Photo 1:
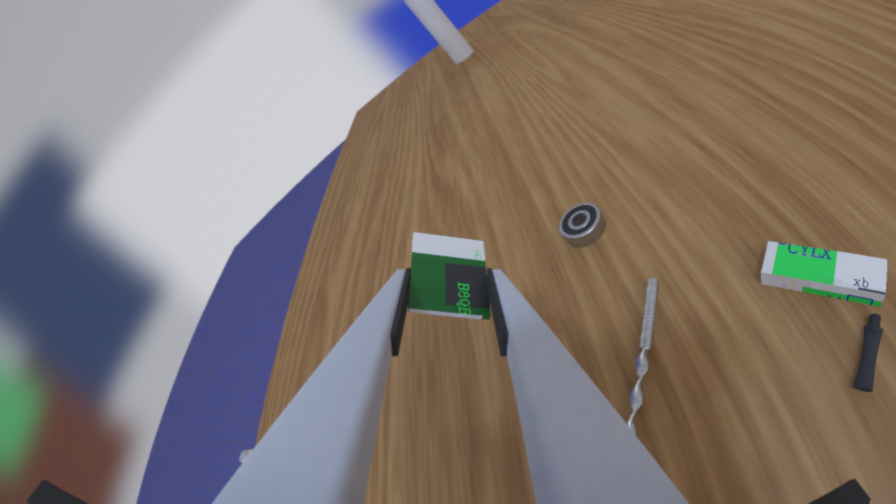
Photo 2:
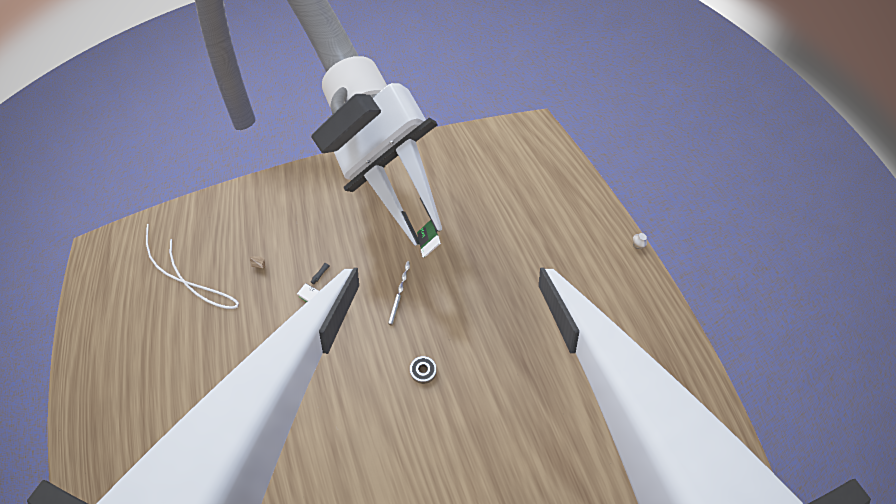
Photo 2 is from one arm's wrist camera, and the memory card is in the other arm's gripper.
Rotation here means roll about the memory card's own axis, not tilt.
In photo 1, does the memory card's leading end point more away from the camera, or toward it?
away

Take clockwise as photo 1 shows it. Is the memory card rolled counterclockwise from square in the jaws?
no
